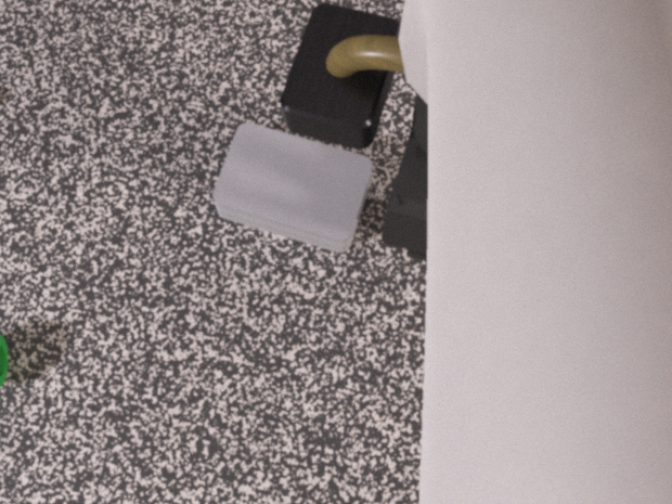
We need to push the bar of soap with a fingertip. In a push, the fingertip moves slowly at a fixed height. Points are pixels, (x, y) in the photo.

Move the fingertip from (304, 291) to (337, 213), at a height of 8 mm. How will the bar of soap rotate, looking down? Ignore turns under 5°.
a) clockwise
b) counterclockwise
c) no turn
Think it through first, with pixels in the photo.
In the photo, it goes mostly up.
The center of mass is at (293, 187).
The push's line passes right of the center of mass.
Pushing up, right of the center of mass, turns it counterclockwise.
Answer: b
